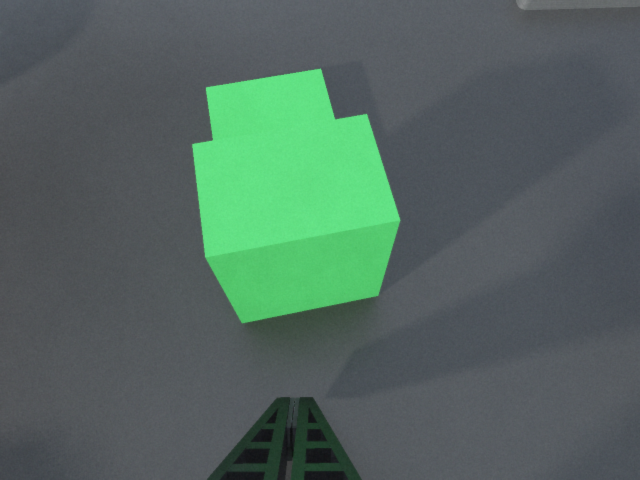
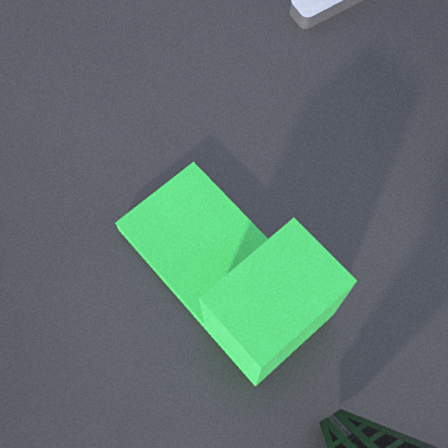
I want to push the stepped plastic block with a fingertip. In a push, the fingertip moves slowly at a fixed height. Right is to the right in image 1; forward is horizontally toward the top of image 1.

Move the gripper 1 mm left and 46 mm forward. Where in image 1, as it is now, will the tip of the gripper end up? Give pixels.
[294, 283]

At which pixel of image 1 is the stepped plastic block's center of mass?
[291, 205]

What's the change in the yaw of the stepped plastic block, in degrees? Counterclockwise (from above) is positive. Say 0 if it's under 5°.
0
